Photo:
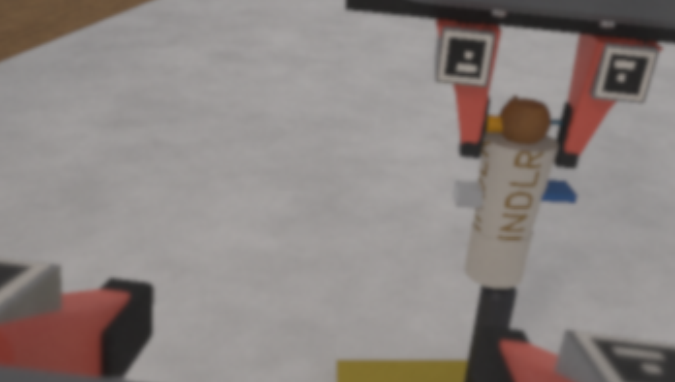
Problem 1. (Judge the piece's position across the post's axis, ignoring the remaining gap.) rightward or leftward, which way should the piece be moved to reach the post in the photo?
rightward
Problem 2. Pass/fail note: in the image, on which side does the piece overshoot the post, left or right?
Left
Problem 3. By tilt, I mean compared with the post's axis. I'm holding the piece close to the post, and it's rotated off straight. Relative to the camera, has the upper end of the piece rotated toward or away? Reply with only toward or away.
away
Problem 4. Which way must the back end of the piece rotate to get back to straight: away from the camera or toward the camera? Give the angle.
Toward the camera, 5°
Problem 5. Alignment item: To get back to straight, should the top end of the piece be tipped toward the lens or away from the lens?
The top end should be tipped 5° toward the lens.
